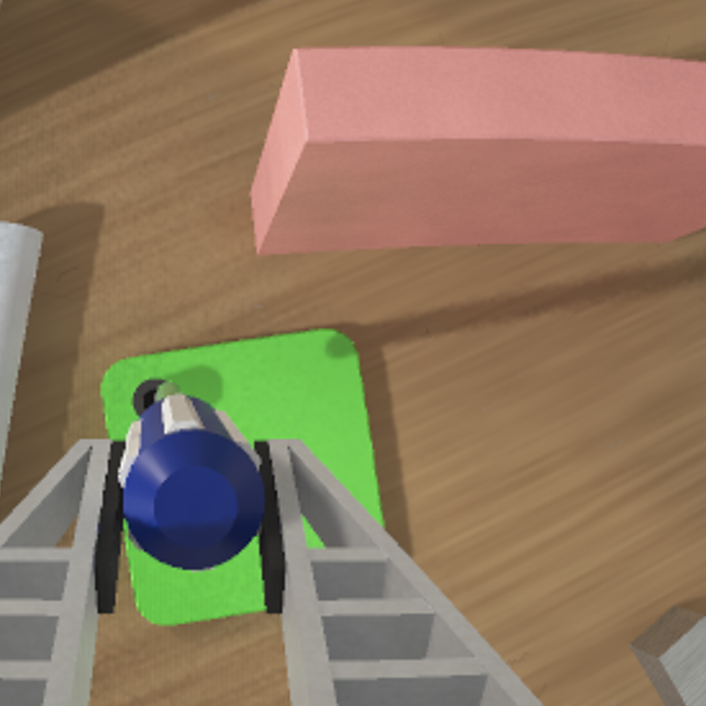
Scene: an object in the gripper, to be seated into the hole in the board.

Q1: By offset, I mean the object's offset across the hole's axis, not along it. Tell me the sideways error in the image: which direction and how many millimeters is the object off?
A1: Right, 3.9 mm
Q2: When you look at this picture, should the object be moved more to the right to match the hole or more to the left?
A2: left
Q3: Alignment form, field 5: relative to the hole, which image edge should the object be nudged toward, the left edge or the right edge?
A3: Left edge
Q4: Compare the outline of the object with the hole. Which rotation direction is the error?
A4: Clockwise
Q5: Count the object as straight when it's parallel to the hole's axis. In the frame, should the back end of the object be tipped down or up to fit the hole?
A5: up
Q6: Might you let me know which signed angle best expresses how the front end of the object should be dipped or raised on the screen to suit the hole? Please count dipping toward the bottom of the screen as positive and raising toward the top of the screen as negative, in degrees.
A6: +8°
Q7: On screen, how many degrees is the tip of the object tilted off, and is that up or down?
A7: 8°, up
